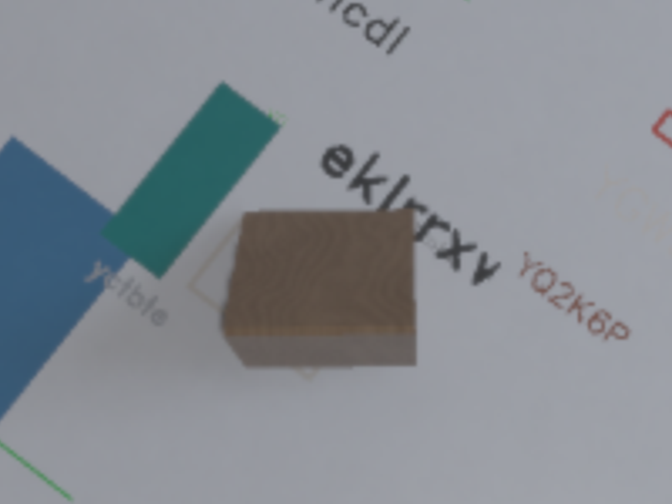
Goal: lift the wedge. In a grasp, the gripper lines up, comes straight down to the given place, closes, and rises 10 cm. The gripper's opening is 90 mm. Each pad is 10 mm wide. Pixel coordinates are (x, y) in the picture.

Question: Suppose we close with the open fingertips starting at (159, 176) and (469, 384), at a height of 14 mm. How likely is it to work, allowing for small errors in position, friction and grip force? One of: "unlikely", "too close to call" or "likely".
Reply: too close to call
